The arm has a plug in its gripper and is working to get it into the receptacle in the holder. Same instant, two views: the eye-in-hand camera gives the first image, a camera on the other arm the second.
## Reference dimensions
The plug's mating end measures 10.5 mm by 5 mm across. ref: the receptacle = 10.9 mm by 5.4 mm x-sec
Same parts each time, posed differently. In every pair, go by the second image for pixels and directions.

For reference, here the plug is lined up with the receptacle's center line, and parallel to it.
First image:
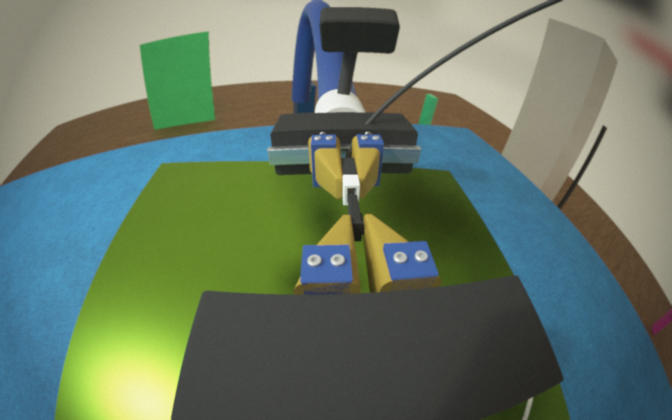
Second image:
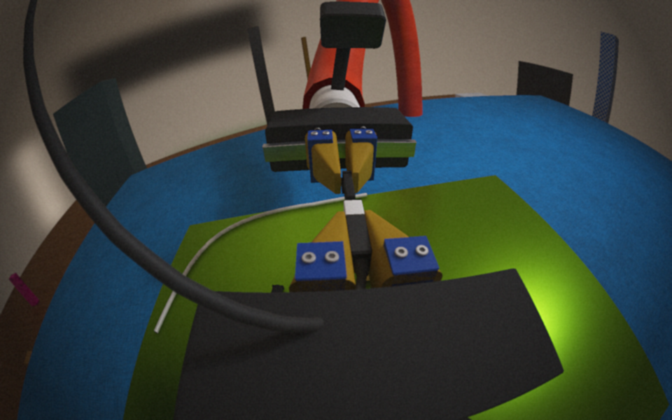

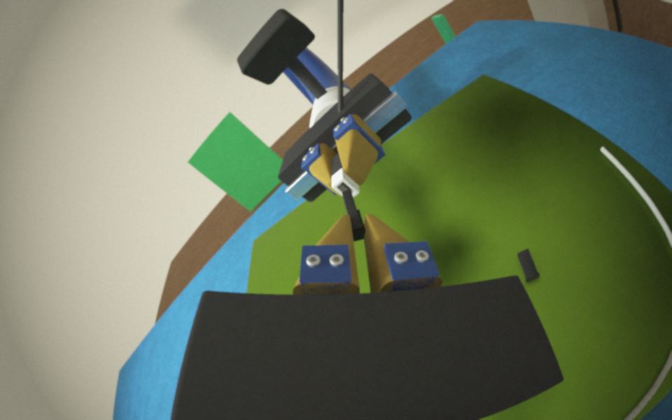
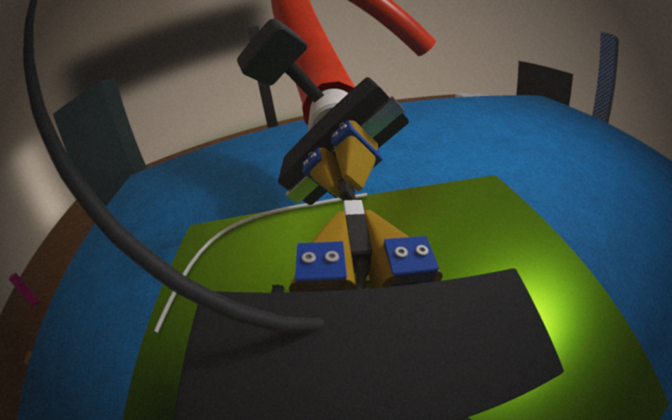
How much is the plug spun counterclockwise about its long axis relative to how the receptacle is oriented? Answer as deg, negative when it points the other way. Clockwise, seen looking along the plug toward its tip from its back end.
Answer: -34
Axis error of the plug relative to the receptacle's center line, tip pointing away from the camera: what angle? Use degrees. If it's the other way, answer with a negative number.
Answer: -16
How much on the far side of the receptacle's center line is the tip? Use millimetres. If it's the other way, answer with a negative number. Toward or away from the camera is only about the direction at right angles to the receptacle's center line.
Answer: -1
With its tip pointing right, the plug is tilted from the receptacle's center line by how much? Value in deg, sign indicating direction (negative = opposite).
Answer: -1
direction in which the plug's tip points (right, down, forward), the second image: [0.00, 0.40, -0.92]
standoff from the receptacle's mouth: 8 mm
